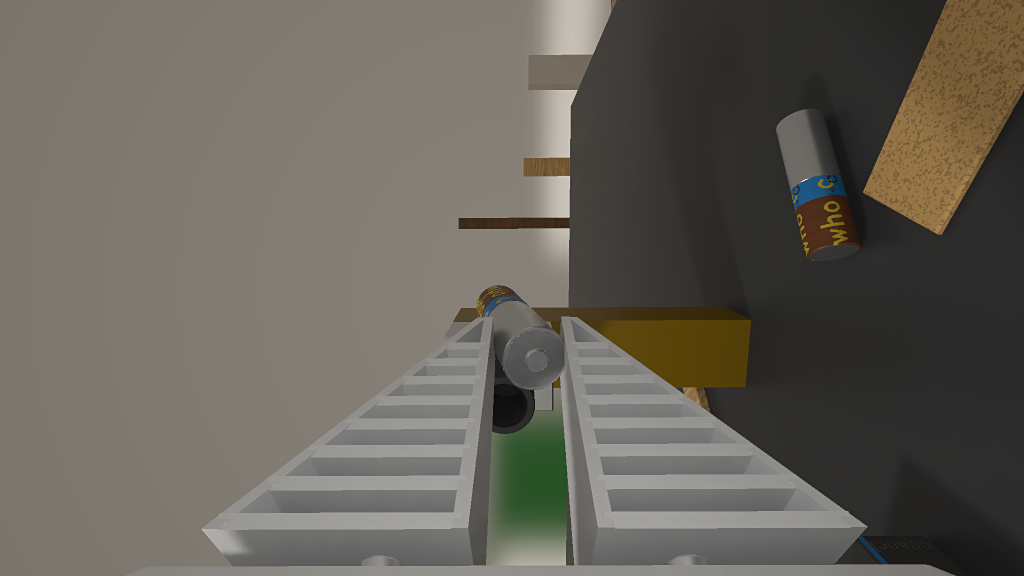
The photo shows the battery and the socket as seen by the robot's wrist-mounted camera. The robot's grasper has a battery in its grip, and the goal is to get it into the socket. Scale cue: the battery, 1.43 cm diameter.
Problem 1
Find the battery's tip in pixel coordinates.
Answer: (498, 306)

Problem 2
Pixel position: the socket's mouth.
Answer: (504, 405)

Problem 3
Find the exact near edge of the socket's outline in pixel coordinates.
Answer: (507, 383)

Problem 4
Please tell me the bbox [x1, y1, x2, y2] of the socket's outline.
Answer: [480, 383, 527, 427]

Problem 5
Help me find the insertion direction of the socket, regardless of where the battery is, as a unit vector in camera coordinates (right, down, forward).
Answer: [0.00, -0.17, 0.99]

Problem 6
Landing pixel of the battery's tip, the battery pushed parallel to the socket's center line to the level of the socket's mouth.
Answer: (498, 304)

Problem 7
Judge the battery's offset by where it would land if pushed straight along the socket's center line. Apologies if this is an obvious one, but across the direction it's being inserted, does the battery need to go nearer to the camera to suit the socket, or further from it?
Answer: further

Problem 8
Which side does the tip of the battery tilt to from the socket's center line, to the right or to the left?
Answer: Left

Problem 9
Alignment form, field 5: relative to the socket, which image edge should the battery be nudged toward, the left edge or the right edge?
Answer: Right edge

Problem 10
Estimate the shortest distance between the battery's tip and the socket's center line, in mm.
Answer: 35.6
